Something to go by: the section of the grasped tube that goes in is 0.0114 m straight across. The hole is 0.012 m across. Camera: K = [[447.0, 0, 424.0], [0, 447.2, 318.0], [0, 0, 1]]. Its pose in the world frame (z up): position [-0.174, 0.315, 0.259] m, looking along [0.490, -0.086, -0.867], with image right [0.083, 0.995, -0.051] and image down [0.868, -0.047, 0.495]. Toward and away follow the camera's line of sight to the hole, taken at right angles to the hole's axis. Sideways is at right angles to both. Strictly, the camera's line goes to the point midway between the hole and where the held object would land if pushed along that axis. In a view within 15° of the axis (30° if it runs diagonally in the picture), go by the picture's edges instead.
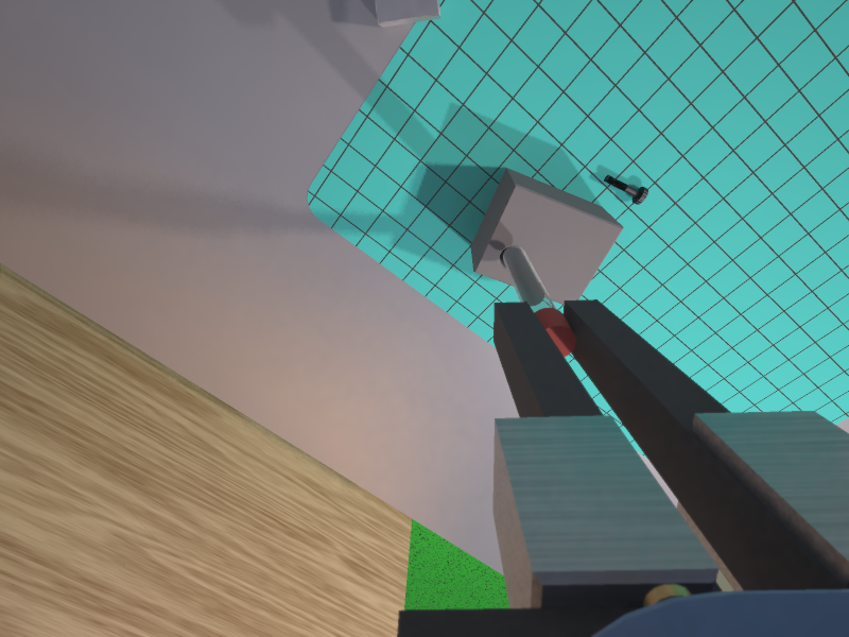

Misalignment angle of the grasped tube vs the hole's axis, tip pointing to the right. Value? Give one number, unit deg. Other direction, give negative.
-2.8

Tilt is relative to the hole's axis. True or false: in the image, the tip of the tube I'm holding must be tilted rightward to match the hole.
True

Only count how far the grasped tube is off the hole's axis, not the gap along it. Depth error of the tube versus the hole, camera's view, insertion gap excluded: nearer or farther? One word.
nearer

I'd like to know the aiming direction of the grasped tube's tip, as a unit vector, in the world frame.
[0.02, -0.05, -1.00]

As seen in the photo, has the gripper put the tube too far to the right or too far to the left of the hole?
It has put it too far to the right.

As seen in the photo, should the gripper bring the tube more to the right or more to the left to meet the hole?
It should bring it more to the left.

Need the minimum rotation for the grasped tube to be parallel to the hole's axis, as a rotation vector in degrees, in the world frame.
[3, 1, 0]

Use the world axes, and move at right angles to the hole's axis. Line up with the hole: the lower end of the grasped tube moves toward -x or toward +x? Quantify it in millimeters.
4.0 mm +x

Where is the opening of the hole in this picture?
[511, 258]

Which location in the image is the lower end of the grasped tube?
[513, 255]

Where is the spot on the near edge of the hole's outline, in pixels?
[507, 248]

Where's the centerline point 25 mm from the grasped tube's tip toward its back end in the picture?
[523, 275]

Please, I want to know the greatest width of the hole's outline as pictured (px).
24

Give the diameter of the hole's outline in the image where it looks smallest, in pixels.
21

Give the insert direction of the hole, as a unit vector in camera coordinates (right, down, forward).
[0.05, -0.50, 0.87]

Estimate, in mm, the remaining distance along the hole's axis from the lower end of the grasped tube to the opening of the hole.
6.6 mm

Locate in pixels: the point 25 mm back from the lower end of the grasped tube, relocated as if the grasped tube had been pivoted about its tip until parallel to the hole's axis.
[520, 276]

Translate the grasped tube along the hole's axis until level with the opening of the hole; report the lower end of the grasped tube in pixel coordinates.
[512, 251]

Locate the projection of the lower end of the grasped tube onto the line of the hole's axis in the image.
[512, 263]
